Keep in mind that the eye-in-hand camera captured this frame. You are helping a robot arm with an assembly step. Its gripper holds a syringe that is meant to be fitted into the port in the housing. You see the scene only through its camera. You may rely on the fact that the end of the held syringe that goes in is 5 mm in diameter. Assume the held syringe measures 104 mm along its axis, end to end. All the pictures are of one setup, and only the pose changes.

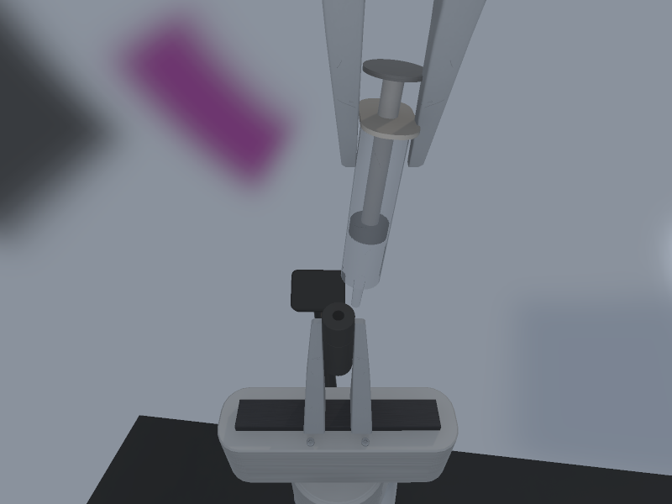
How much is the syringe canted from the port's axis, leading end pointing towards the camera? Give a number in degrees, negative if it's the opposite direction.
10
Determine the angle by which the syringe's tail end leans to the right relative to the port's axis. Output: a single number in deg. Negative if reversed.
5
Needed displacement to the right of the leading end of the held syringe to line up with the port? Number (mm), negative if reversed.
-8
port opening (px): (338, 315)
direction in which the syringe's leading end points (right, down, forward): [-0.09, 0.79, 0.61]

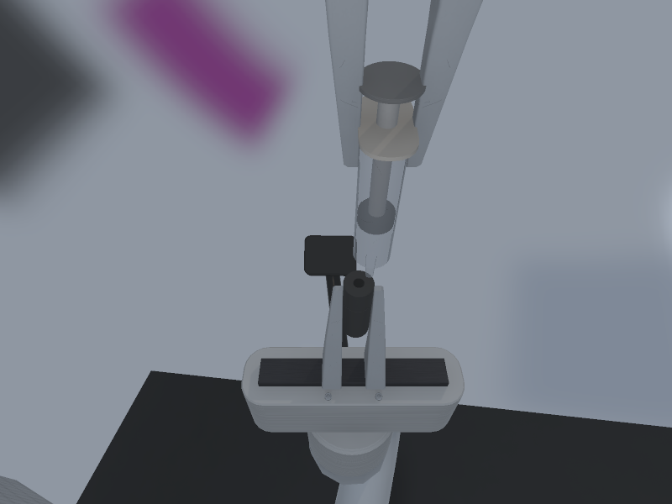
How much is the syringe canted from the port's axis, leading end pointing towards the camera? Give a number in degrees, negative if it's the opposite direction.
0
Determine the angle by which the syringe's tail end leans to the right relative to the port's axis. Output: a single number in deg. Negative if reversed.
0
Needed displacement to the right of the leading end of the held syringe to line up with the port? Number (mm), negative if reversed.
-5
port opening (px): (358, 283)
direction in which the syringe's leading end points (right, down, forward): [0.00, 0.60, 0.80]

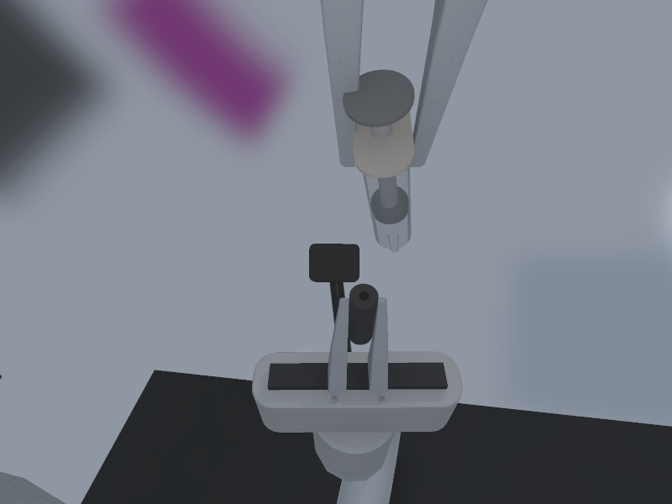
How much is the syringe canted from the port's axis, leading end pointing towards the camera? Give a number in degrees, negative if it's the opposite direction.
-13
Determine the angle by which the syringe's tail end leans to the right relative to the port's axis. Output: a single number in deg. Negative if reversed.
-8
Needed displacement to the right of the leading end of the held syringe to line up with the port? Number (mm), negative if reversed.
-12
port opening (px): (364, 295)
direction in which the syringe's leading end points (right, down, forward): [0.17, 0.42, 0.89]

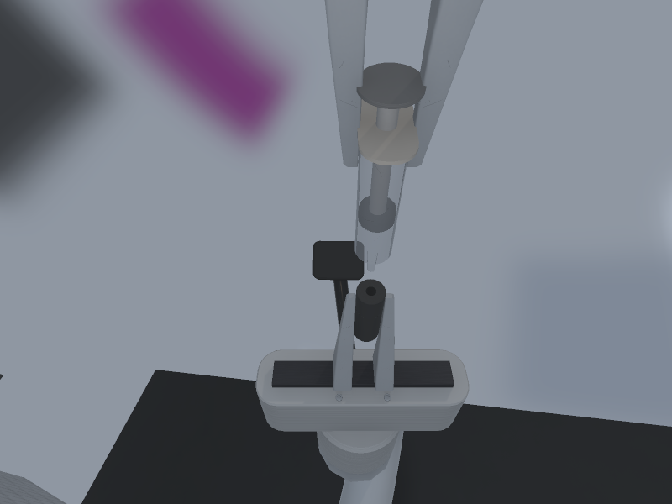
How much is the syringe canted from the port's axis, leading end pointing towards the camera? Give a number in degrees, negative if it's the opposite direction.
-3
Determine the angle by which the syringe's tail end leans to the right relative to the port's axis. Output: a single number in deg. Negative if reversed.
0
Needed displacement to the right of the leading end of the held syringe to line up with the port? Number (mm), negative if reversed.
2
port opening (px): (371, 291)
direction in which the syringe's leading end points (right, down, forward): [0.01, 0.56, 0.83]

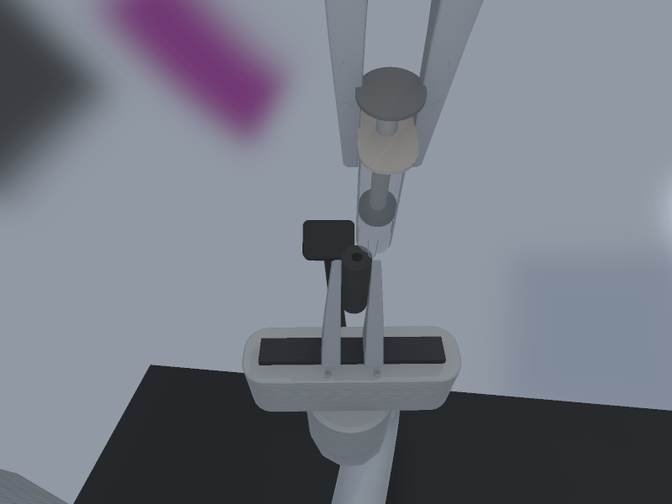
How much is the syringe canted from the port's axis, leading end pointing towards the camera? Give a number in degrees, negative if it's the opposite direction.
-9
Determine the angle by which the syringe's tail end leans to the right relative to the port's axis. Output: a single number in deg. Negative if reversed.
0
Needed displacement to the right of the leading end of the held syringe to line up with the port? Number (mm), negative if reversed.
-7
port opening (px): (356, 257)
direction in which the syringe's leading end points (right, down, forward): [0.02, 0.46, 0.89]

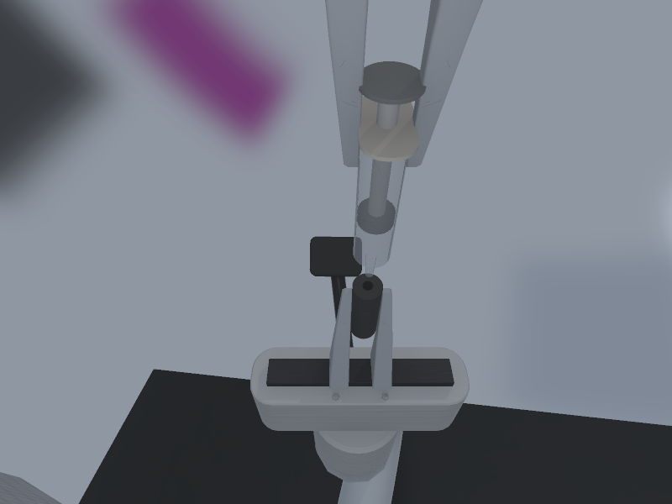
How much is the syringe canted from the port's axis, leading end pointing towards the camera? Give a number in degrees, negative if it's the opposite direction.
0
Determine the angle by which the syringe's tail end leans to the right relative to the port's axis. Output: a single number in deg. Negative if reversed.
0
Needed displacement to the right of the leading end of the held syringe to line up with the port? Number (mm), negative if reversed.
0
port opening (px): (367, 285)
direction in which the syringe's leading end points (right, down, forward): [0.00, 0.60, 0.80]

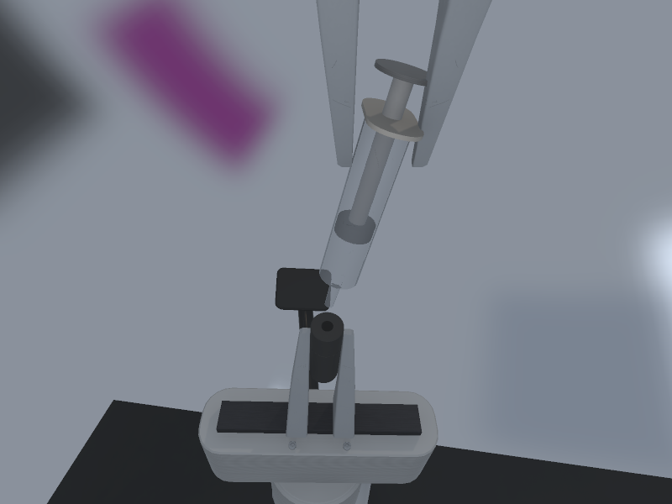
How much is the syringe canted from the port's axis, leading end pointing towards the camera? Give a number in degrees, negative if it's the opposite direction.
14
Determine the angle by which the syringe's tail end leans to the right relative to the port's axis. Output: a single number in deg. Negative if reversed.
10
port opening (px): (327, 326)
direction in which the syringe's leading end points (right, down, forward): [-0.25, 0.78, 0.57]
